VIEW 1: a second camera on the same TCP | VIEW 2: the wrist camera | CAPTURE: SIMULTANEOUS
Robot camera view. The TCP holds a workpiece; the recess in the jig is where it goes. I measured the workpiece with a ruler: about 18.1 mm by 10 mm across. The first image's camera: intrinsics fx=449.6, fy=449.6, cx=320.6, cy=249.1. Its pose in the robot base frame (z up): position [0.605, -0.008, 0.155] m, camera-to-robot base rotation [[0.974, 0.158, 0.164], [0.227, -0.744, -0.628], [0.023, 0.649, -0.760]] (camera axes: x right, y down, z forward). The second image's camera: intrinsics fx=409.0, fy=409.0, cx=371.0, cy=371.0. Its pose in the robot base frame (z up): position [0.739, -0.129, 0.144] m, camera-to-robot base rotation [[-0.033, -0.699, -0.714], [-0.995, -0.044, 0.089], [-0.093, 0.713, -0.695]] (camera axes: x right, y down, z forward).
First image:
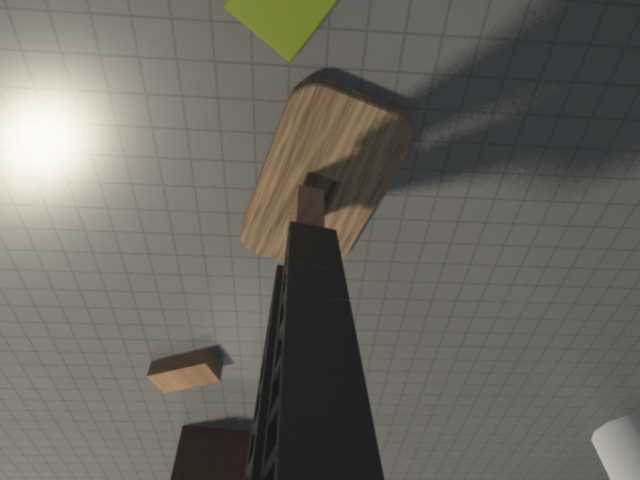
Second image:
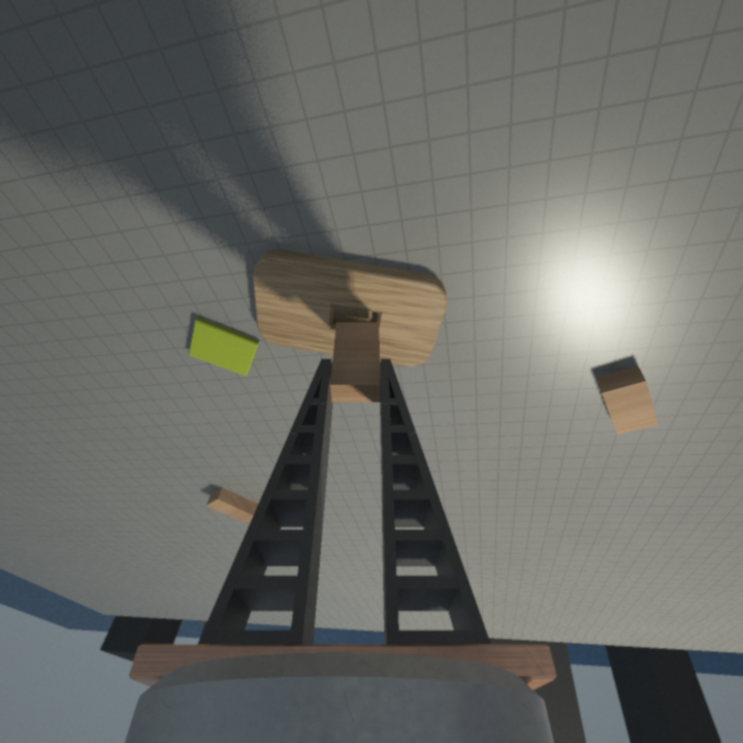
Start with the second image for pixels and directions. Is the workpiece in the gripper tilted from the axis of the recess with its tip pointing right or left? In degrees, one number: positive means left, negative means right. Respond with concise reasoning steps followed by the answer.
Tip at (357, 331)
30 mm back along its center line: (356, 382)
If it were straight, that would be at (348, 382)
The difference has a component of 7.3 px right
At about 2.64 px/mm, that's 7.3 / 2.64 = 2.8 mm
Its rear end leans asin(2.8 / 30) = 5° that way, so its tip points left
So: 5
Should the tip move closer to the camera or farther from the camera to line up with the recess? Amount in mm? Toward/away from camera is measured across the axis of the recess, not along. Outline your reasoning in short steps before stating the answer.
The second image: tip at (357, 331), recess at (354, 320)
The first image: tip at (305, 205), recess at (314, 199)
Let g be the gap along the axis, d the offset away from the second image's camera, and s the offset to the right in the second image
s ≈ 2.2 mm
In the second image it looks 4.3 mm out along the axis: 0.63 g + 0.77 d - 0.01 s = 4.3
In the first image it looks 2.3 mm out along the axis: 0.56 g - 0.35 d + 0.75 s = 2.3
Solving: g = 3.1 mm, d = 3.1 mm
So: Closer, 3.1 mm
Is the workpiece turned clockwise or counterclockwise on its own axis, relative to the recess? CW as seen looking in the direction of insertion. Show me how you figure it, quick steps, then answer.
Across its tip, its midline runs from (336, 331) to (378, 331)
Matched to the recess, that would run from (336, 329) to (378, 333)
So it's rolled about 7° counterclockwise
So: Counterclockwise
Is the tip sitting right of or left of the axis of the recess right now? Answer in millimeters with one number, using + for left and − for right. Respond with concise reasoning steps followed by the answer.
Tip at (357, 331), recess at (354, 320)
Gap along the axis ≈ 3.1 mm
Pushed straight in, it lands at (358, 326)
Its miss has a component of 5.1 px right
Scale that way ≈ 2.31 px/mm
Offset = 5.1 / 2.31 = 2.2 mm
So: -2.2
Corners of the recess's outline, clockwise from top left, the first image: (311, 175), (337, 184), (318, 221), (293, 213)
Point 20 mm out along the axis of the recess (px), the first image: (315, 230)
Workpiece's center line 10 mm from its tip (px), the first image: (305, 222)
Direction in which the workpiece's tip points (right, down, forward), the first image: [0.00, -0.72, 0.70]
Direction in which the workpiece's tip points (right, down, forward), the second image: [0.00, -0.72, 0.70]
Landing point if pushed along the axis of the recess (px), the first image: (305, 200)
